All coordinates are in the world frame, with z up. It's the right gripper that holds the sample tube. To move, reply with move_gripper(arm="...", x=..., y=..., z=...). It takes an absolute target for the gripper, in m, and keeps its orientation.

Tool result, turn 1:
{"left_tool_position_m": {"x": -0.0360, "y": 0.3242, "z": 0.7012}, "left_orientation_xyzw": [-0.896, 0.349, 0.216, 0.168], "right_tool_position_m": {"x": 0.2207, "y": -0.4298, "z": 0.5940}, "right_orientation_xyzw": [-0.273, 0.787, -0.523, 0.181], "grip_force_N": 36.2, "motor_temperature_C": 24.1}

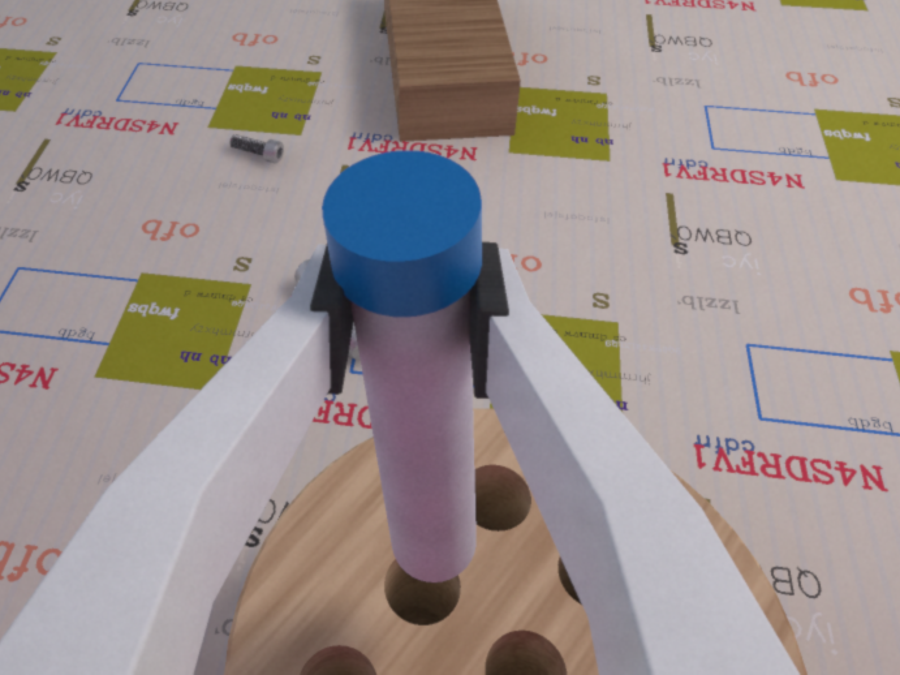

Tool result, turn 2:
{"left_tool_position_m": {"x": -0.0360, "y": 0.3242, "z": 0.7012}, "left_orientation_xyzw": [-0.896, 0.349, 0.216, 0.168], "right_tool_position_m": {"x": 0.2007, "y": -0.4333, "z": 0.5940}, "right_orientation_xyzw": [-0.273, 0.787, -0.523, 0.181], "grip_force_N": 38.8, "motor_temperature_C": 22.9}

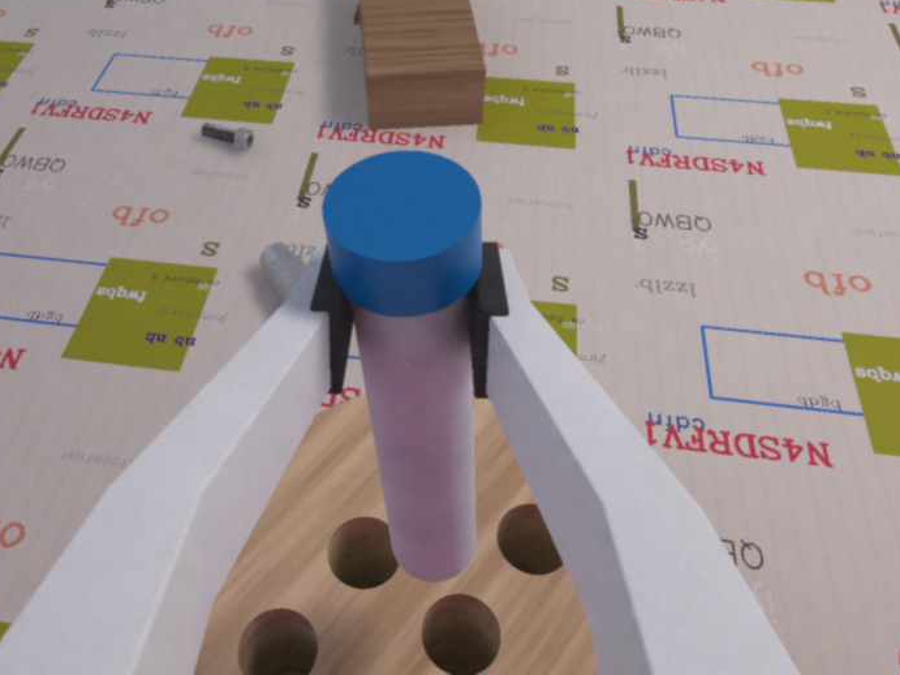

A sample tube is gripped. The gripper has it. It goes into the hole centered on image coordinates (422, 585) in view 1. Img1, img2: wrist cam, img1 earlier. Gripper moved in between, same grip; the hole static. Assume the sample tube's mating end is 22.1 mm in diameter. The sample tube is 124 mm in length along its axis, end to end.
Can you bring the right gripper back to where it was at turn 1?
move_gripper(arm="right", x=0.2207, y=-0.4298, z=0.5940)

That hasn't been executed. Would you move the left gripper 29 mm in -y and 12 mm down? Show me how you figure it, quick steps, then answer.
Now at {"x": -0.0360, "y": 0.3242, "z": 0.7012}
Move by {"x": 0.0000, "y": -0.0290, "z": -0.0120}
x: -0.0360 + 0.0000 = -0.0360
y: 0.3242 - 0.0290 = 0.2952
z: 0.7012 - 0.0120 = 0.6892
Final answer: move_gripper(arm="left", x=-0.0360, y=0.2952, z=0.6892)
